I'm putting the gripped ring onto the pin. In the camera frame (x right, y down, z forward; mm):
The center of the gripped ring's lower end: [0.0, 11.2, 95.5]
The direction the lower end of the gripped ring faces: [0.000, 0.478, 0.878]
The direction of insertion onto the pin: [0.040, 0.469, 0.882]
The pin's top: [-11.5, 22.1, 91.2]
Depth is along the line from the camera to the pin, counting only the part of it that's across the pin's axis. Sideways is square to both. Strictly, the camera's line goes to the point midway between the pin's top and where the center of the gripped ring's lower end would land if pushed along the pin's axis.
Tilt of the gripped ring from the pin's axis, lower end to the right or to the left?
left
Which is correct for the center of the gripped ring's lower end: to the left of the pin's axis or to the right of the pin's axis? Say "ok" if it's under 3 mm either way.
right
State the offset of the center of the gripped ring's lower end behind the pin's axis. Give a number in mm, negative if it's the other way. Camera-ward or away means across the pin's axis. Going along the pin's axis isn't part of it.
+7.5
